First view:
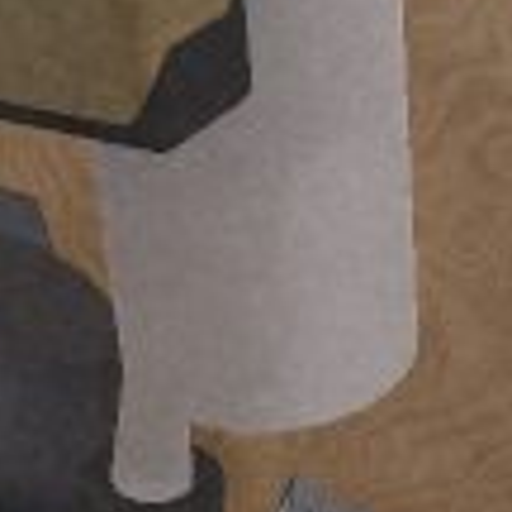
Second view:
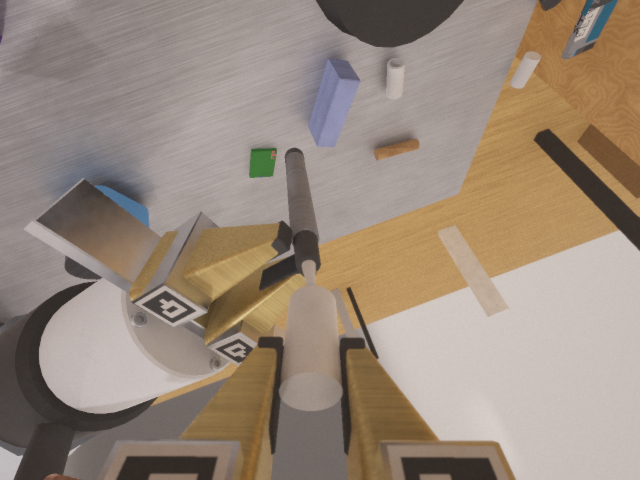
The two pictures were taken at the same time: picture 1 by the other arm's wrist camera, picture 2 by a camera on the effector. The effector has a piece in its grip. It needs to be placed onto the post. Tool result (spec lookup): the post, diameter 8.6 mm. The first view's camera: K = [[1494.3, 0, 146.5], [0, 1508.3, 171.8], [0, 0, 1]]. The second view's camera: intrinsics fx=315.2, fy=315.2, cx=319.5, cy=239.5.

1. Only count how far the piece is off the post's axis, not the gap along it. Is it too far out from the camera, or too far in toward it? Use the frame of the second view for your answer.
Too far out from the camera, 6 mm.

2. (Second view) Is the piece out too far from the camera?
Yes

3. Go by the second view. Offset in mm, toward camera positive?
-6 mm

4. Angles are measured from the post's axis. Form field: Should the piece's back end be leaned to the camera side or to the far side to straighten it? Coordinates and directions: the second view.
The back end should be leaned 5° to the far side.

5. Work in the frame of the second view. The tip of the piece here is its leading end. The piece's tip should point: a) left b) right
a

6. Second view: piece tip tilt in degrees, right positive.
6
